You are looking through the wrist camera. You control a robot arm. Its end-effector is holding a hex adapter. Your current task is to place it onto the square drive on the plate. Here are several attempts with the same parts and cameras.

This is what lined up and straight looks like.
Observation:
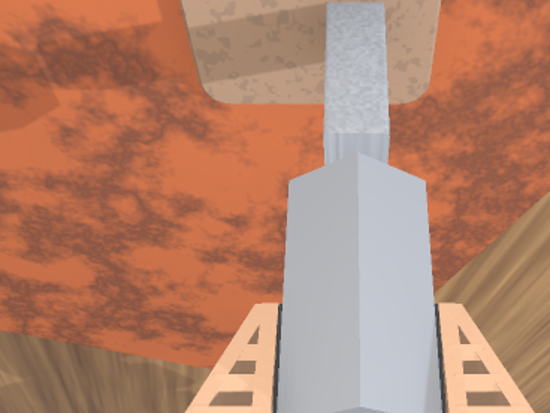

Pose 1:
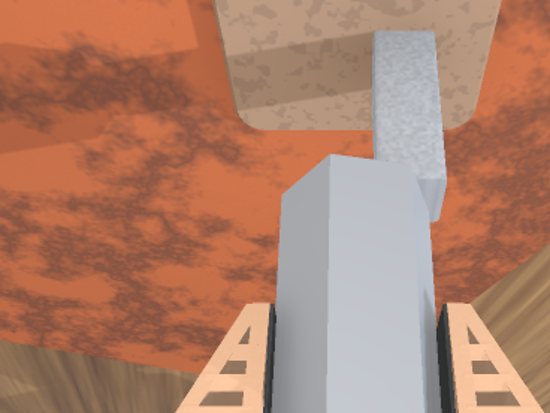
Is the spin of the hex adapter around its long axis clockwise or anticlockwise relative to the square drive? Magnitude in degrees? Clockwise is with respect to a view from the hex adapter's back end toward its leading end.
Anticlockwise, 19°
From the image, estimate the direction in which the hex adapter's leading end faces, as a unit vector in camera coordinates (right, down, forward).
[0.00, -0.91, 0.42]
